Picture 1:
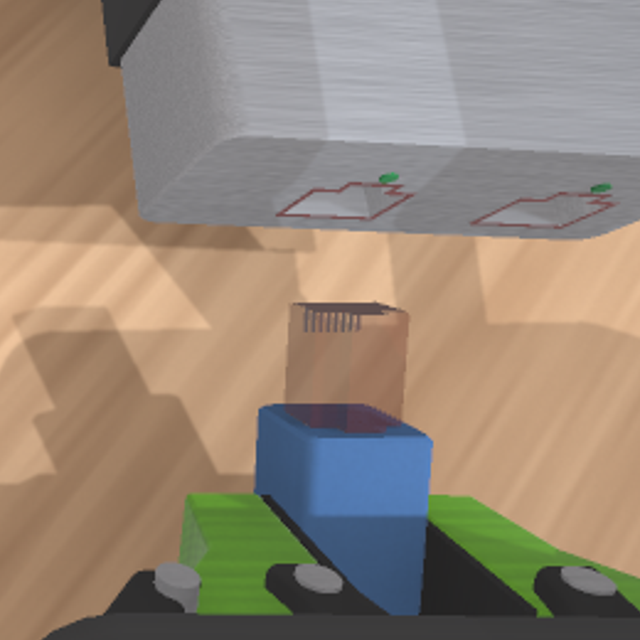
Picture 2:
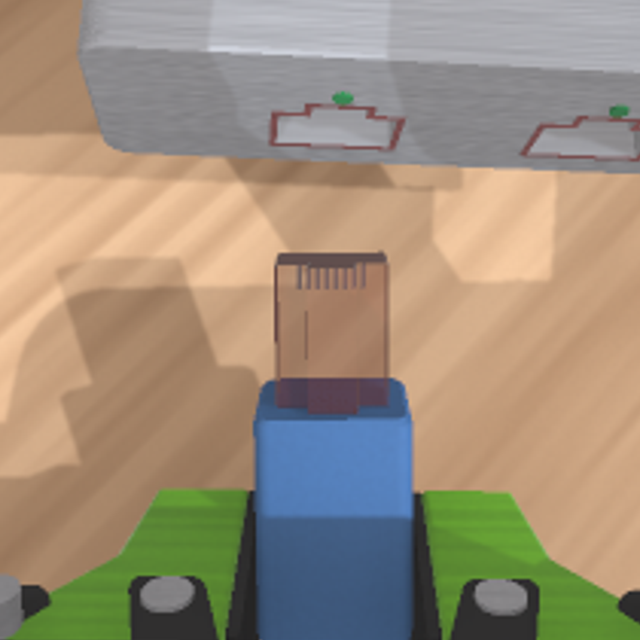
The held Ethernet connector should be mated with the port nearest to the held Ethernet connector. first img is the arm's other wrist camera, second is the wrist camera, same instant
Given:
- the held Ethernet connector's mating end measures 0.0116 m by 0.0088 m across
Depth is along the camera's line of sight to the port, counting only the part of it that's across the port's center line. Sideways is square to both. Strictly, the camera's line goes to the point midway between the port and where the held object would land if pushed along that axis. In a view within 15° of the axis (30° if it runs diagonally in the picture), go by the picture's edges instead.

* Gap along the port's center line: 13.0 mm
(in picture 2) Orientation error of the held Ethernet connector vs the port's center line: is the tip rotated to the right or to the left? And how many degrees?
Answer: 1° left
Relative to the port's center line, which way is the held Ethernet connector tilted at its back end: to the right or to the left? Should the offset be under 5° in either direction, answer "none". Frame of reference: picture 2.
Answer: none
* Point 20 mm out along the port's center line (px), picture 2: (333, 317)
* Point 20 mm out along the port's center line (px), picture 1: (375, 354)
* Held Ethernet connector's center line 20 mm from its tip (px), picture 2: (333, 443)
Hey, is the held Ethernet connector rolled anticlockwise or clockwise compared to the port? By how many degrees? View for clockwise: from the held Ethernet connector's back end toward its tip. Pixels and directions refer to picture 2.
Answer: 5° anticlockwise
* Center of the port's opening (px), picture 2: (335, 131)
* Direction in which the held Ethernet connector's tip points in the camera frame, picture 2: [-0.01, -0.99, -0.12]
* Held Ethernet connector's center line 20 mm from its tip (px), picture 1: (338, 456)
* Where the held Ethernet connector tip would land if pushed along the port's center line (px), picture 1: (328, 214)
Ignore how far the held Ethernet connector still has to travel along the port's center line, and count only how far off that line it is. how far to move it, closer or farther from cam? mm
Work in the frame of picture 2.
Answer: closer, 3.1 mm
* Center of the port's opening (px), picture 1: (343, 204)
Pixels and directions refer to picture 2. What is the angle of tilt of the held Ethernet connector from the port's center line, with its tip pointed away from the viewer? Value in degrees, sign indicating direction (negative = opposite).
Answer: -28
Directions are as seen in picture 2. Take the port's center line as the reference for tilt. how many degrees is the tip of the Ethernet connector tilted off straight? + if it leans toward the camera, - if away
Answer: +28°
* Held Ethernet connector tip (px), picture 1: (347, 307)
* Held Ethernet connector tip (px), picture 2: (331, 258)
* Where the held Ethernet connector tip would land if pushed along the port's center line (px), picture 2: (332, 143)
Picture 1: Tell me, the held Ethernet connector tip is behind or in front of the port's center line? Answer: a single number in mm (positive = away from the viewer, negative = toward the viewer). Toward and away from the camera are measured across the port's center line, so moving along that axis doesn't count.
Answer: 2.5
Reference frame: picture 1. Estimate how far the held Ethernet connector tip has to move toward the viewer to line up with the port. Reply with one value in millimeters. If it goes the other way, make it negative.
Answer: 2.5
